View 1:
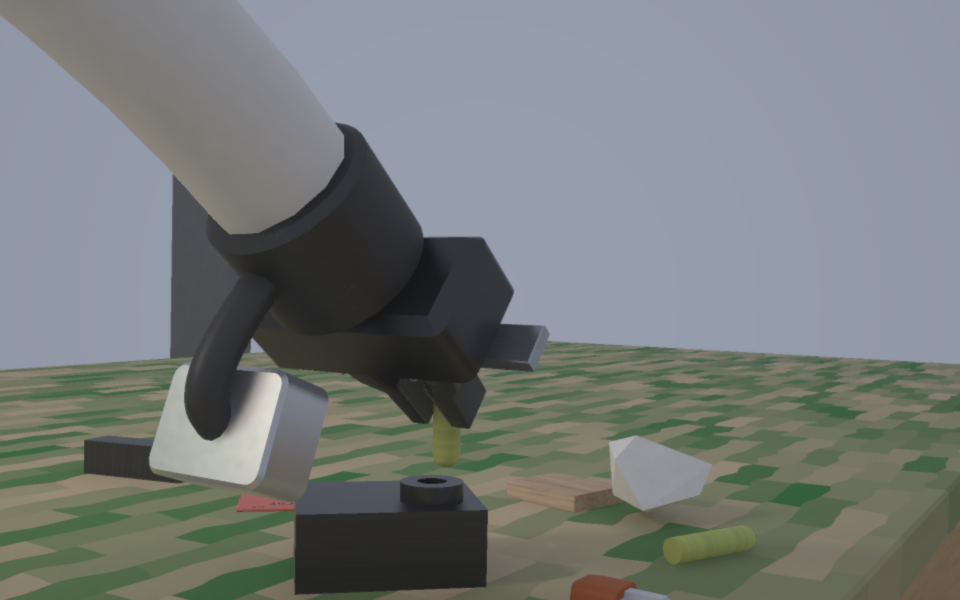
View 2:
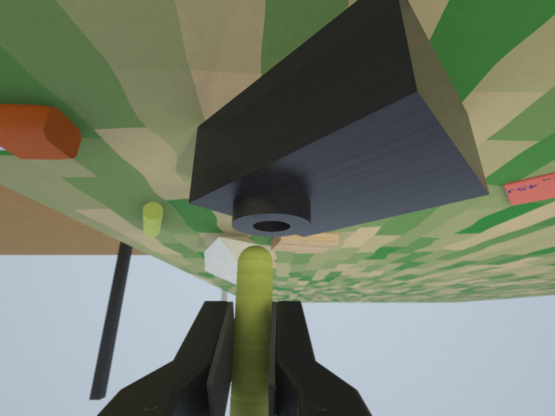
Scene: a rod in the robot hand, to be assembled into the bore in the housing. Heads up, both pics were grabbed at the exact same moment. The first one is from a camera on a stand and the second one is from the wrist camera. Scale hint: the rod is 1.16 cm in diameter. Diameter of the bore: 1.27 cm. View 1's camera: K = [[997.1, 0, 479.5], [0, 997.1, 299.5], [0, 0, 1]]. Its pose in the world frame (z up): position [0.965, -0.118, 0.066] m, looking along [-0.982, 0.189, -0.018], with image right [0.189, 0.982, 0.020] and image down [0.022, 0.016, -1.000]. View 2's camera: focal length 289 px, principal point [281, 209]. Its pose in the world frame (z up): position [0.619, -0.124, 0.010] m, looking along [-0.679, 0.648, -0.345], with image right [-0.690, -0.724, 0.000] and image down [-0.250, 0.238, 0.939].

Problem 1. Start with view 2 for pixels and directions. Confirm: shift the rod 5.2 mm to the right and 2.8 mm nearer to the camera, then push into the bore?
Yes. It's already straight, so go ahead.
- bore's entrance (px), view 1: [431, 481]
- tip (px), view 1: [446, 467]
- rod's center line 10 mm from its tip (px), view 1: [446, 443]
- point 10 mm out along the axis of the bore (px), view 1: [432, 457]
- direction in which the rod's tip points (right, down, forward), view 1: [-0.02, 1.00, 0.02]
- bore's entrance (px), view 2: [271, 226]
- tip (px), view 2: [255, 246]
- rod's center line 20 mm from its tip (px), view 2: [253, 309]
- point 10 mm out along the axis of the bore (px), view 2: [271, 256]
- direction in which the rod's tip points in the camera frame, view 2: [0.00, -0.94, 0.35]
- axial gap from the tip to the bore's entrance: 6.1 mm
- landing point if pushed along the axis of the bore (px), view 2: [256, 228]
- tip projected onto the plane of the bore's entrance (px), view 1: [445, 481]
